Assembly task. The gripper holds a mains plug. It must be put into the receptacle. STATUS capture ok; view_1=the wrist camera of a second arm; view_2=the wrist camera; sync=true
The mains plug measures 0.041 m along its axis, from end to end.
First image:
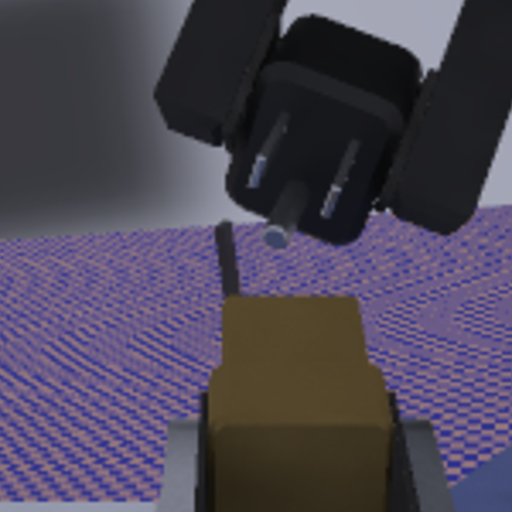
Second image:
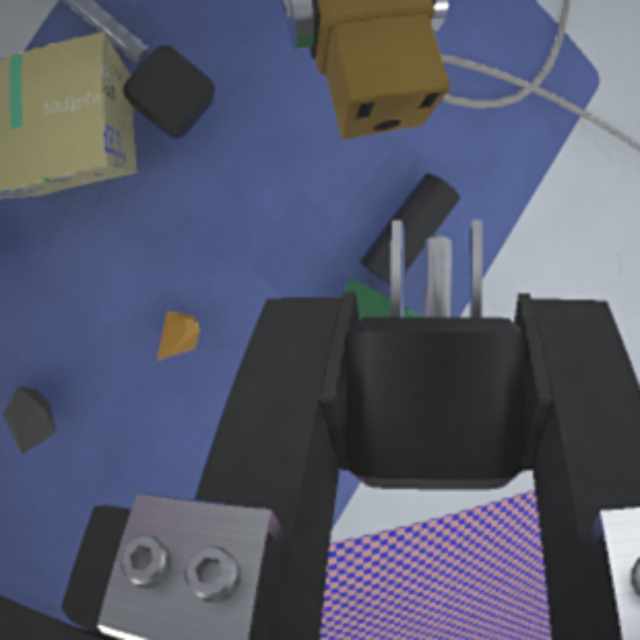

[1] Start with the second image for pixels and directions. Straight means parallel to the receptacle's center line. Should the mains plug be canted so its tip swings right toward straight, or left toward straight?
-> Left
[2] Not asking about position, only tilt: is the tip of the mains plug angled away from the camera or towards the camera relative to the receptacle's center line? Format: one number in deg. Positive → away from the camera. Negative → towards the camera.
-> 10
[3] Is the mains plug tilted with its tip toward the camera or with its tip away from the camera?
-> It's tilted 10° with its tip away from the camera.
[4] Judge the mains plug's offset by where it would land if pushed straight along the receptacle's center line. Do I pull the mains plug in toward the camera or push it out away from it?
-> Push it out away from the camera, 9 mm.
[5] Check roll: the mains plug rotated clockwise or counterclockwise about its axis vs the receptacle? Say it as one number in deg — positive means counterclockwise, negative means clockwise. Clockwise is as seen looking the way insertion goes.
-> 16
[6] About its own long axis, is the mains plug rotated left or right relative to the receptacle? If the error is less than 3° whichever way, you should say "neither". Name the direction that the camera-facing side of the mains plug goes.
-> left
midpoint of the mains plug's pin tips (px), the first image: (284, 212)
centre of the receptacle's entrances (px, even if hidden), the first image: (289, 356)
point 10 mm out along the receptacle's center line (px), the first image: (286, 317)
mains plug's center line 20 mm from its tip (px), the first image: (313, 152)
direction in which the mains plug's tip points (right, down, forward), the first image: [-0.29, 0.45, -0.84]
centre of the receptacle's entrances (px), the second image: (392, 115)
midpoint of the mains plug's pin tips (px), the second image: (437, 231)
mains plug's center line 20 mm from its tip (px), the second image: (436, 344)
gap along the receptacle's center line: 26 mm
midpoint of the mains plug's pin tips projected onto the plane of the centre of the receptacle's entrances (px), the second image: (401, 96)
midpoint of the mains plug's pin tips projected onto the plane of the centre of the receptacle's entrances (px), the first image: (291, 302)
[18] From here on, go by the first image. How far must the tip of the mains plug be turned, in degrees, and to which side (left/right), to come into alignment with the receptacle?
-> 17 degrees, right
